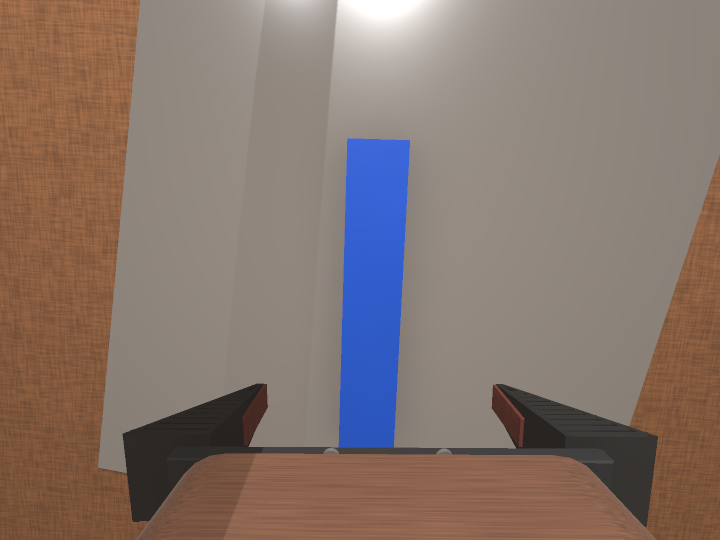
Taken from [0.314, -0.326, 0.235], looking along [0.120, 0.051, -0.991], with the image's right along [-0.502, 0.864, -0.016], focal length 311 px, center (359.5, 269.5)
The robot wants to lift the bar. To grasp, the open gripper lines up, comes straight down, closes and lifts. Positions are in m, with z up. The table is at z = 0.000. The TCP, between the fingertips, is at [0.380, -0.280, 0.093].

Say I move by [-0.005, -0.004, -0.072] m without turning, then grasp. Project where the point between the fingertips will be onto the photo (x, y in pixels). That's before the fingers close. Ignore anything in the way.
[373, 333]

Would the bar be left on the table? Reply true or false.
true

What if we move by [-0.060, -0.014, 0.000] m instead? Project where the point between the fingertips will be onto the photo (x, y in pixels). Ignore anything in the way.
[419, 275]

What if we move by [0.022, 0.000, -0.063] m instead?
[359, 373]
